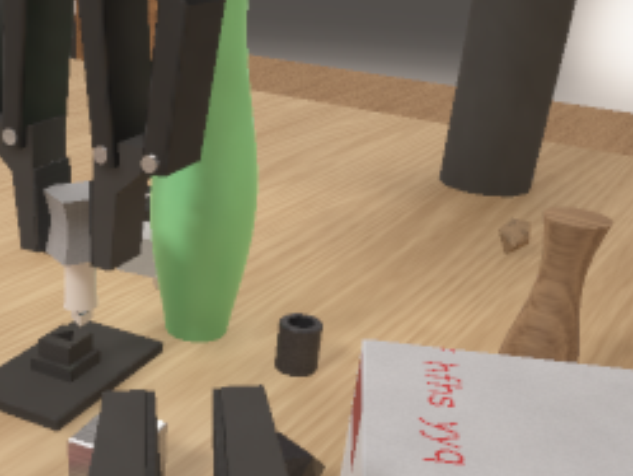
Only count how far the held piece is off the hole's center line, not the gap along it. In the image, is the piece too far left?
No
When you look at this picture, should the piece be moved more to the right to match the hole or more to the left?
left
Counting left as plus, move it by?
5.2 mm
